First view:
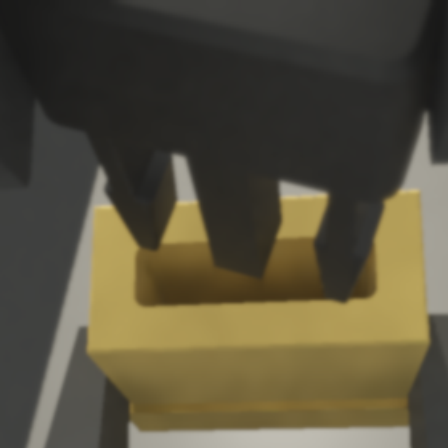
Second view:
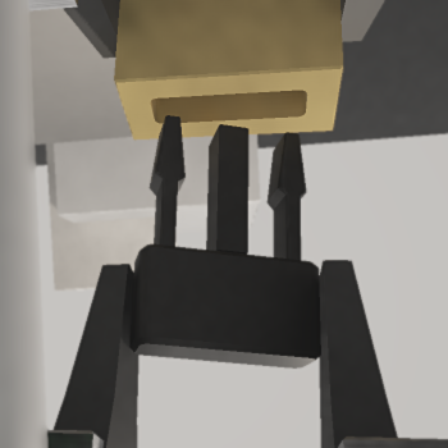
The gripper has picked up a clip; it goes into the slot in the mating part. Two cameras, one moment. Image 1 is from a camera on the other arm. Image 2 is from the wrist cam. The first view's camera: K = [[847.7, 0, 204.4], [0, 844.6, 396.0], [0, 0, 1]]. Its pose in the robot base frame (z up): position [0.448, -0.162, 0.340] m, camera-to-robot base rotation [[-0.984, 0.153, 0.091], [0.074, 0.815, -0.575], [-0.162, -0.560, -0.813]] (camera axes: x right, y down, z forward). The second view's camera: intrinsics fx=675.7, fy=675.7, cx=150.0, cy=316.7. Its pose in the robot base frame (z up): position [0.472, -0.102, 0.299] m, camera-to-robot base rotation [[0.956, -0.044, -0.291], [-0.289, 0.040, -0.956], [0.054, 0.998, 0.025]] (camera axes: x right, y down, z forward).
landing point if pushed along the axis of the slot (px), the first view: [252, 265]
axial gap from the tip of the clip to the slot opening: 6 mm
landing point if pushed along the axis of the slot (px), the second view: [228, 110]

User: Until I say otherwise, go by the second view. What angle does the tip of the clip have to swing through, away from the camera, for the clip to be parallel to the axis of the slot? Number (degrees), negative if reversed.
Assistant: 1
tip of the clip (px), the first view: [249, 246]
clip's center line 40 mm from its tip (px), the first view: [209, 10]
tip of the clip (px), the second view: [228, 135]
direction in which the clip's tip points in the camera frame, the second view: [0.05, -0.96, 0.28]
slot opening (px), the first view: [253, 270]

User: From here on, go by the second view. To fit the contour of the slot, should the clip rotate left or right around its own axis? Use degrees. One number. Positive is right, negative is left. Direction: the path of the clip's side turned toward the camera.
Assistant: -19

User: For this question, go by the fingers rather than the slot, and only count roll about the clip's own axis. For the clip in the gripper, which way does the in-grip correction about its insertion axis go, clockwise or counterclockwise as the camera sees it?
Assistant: counterclockwise
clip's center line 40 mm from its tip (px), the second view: [225, 331]

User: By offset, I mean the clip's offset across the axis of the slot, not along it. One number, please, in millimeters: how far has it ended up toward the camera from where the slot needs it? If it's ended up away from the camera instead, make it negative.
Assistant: -1 mm
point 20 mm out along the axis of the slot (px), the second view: [226, 198]

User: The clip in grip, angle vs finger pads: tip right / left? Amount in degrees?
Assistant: 0 degrees
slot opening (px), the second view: [228, 107]

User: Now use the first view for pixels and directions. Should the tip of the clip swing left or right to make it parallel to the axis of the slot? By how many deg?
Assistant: 0 degrees
